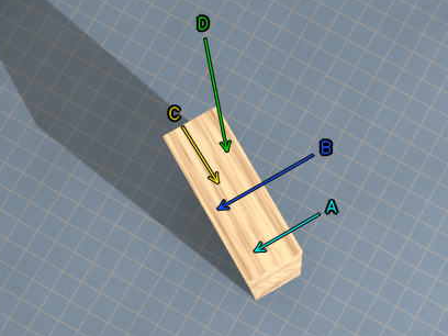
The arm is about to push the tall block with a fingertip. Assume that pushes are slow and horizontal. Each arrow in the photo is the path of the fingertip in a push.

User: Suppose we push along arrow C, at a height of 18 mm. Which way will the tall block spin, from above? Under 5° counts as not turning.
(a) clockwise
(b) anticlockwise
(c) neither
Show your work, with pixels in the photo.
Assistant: The push goes from [182, 126] to [217, 182].
In the photo, it goes mostly down.
The center of mass is at [238, 212]. Projected to the push's height, it's at [242, 222].
The push's line passes through the center of mass.
Pushing down, through the center of mass, slides it with almost no turn.
Answer: c
